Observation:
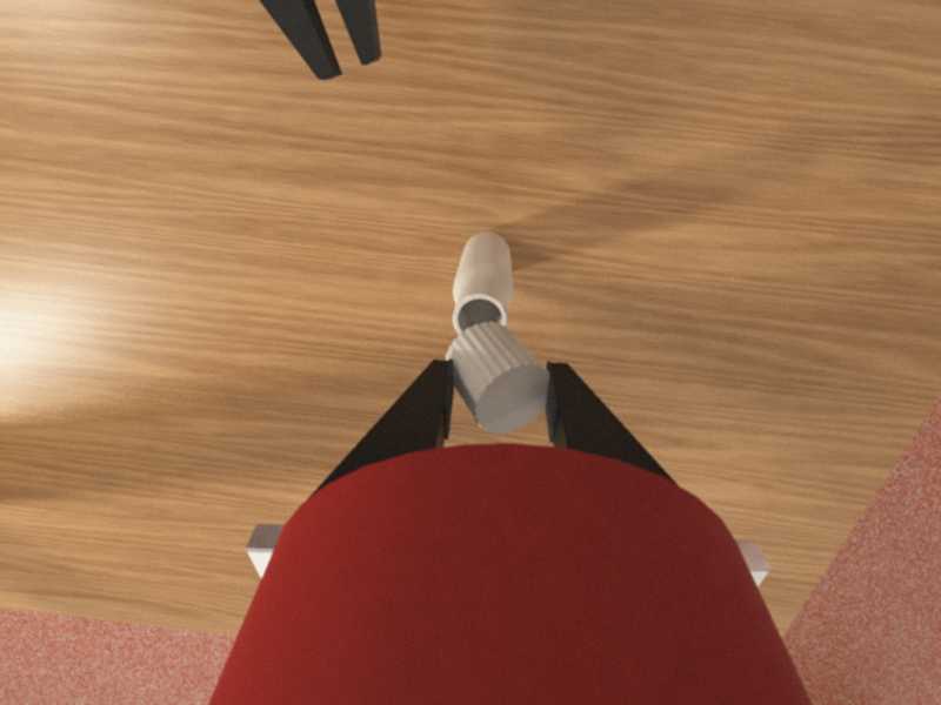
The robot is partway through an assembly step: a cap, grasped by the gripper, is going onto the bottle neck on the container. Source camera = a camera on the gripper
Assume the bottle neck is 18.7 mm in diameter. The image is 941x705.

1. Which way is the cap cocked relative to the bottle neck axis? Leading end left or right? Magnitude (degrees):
Left, 27.3°
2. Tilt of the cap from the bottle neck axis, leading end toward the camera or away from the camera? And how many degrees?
Toward, 8.1°
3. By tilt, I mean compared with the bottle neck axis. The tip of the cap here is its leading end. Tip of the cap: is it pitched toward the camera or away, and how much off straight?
Toward, 8.1°
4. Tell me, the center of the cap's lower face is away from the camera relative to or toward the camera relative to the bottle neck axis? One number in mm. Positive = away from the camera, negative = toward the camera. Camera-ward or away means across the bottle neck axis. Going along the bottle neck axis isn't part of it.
7.3
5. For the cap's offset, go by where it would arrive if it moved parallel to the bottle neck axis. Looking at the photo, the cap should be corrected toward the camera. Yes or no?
Yes
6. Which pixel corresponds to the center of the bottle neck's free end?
(480, 319)
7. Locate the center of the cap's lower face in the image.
(480, 355)
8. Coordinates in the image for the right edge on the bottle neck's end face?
(507, 322)
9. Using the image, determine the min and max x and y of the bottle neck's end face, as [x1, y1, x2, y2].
[452, 293, 507, 344]
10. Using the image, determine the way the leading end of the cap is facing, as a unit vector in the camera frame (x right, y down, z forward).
[-0.40, -0.54, 0.74]
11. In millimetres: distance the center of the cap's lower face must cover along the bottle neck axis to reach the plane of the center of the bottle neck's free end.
12.0 mm
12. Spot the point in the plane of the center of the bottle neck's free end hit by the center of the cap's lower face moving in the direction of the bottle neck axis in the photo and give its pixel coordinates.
(481, 339)
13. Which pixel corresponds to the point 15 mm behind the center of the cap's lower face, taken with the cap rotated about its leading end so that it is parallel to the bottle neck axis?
(478, 377)
